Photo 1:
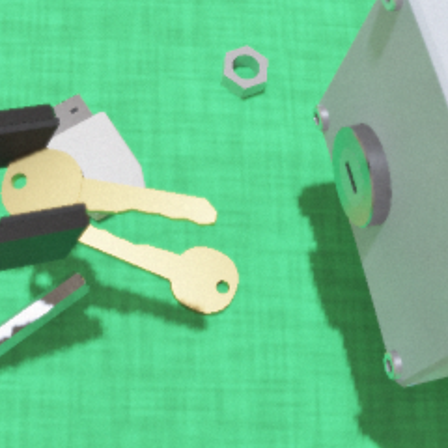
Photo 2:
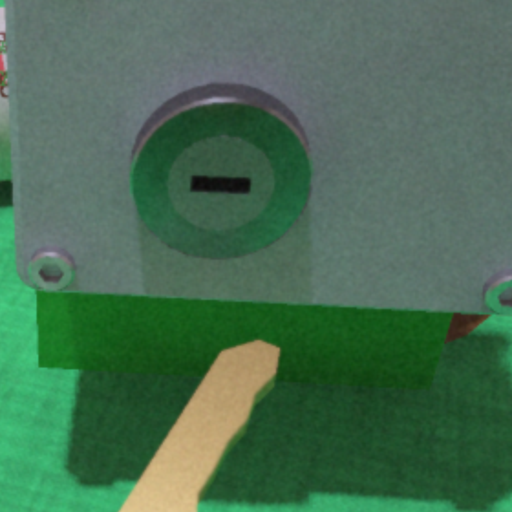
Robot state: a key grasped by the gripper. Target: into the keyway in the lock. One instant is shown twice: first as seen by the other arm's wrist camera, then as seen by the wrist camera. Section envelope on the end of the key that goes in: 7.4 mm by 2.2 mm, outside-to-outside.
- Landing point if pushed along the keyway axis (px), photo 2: [249, 187]
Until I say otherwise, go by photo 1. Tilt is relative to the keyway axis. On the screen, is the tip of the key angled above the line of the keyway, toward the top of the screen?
No
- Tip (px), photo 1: [215, 219]
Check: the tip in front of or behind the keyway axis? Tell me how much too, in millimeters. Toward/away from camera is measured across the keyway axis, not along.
1.0 mm in front
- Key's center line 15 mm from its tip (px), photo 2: [200, 464]
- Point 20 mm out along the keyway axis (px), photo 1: [268, 192]
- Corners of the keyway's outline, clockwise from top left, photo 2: [191, 175], [251, 177], [249, 194], [189, 191]
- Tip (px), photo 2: [268, 351]
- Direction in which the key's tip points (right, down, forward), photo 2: [0.52, -0.68, 0.53]
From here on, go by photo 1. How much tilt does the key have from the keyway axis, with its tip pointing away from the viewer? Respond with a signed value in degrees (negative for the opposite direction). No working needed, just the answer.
-21
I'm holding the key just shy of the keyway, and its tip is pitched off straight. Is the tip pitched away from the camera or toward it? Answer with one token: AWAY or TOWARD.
TOWARD
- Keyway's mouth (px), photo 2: [220, 184]
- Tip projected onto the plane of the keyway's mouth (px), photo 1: [355, 192]
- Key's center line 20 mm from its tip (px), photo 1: [127, 202]
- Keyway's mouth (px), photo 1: [351, 177]
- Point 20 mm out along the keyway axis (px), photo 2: [226, 273]
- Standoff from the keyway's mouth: 33.1 mm
